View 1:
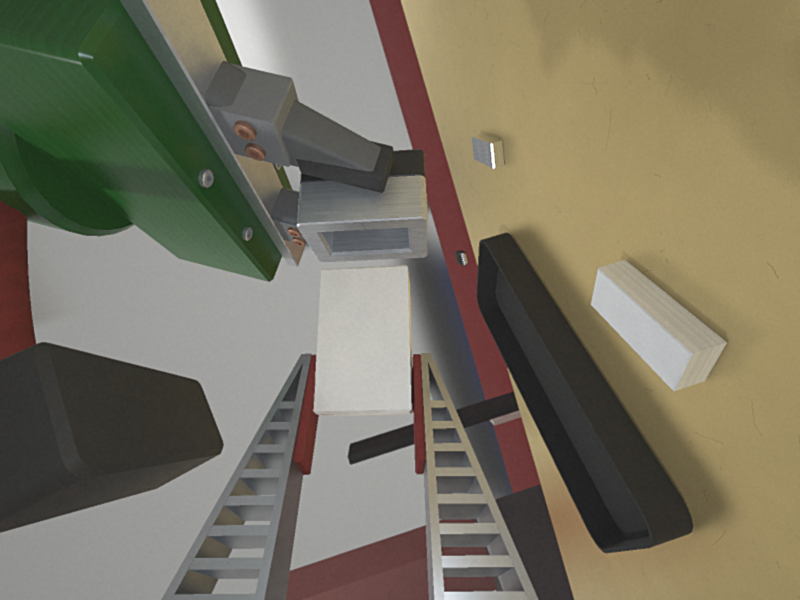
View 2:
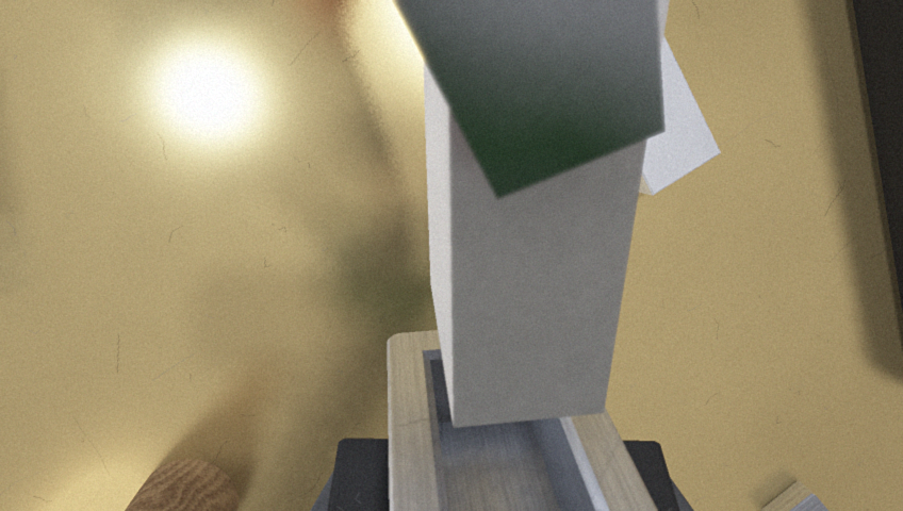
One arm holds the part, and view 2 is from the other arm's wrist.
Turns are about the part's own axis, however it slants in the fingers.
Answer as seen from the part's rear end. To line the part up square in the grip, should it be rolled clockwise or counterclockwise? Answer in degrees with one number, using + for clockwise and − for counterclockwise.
4
